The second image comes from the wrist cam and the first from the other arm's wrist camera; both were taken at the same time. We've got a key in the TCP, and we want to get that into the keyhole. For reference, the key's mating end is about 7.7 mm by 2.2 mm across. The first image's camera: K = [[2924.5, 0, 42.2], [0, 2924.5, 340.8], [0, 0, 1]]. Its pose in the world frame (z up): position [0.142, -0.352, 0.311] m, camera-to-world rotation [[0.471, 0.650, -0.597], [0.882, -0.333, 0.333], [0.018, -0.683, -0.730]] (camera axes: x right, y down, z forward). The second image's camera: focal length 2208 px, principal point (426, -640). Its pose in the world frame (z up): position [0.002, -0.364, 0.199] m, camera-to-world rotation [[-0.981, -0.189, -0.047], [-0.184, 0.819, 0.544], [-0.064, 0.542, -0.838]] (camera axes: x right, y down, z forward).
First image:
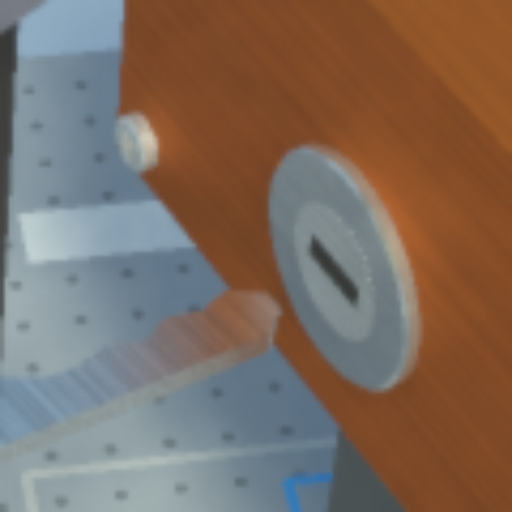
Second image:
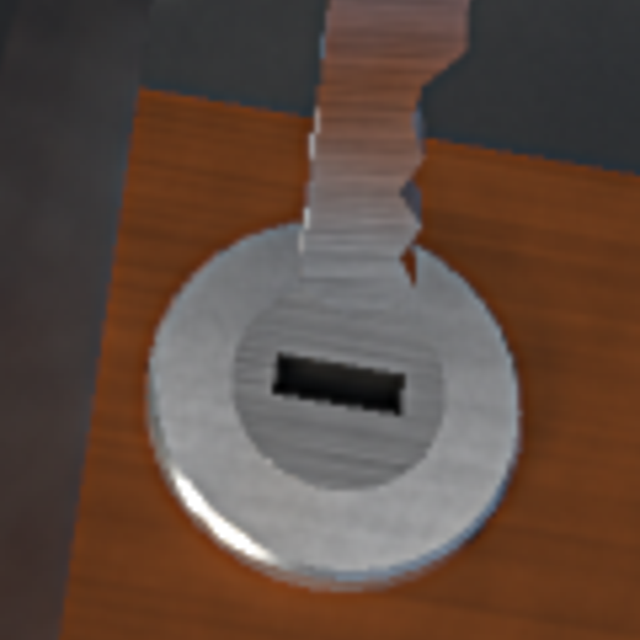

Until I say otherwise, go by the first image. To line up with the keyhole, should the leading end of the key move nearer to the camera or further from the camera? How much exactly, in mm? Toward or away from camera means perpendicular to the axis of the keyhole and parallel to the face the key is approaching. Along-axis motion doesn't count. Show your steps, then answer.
The first image: tip at (270, 308), keyhole at (334, 271)
The second image: tip at (358, 296), keyhole at (338, 384)
Let g be the gap along the axis, d the offset away from the first image's camera, and s the offset downward in the first image
s ≈ 1.1 mm
In the first image it looks 6.6 mm out along the axis: 0.9 g + 0.43 d = 6.6
In the second image it looks -0.3 mm across the axis (right is positive): 0.49 d - 0.87 s = -0.3
Solving: g = 6.7 mm, d = 1.3 mm
Final answer: 1.3 mm nearer

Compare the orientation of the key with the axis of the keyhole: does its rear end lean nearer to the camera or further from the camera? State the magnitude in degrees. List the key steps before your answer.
Tip at (270, 308)
20 mm back along its center line: (91, 382)
If it were straight, that would be at (80, 381)
The difference has a component of 8.2 px nearer to the camera
At about 3.81 px/mm, that's 8.2 / 3.81 = 2.2 mm
Its rear end leans asin(2.2 / 20) = 6° that way, so its tip points further from the camera
Final answer: 6° nearer

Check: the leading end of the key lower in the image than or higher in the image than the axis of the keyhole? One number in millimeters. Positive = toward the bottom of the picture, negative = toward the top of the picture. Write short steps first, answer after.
Tip at (270, 308), keyhole at (334, 271)
Gap along the axis ≈ 6.7 mm
Pushed straight in, it lands at (332, 284)
Its miss has a component of 11.7 px toward the bottom of the picture
Scale that way ≈ 10.76 px/mm
Offset = 11.7 / 10.76 = 1.1 mm
Final answer: +1.1

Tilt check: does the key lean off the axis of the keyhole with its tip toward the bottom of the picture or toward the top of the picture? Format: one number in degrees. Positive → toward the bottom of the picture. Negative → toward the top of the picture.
-1
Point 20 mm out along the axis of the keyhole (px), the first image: (146, 343)
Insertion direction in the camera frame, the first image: [0.88, -0.33, 0.33]
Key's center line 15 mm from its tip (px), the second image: (378, 157)
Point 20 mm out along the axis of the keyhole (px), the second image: (394, 188)
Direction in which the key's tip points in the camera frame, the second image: [-0.09, 0.79, 0.60]
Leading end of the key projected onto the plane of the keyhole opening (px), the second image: (341, 359)
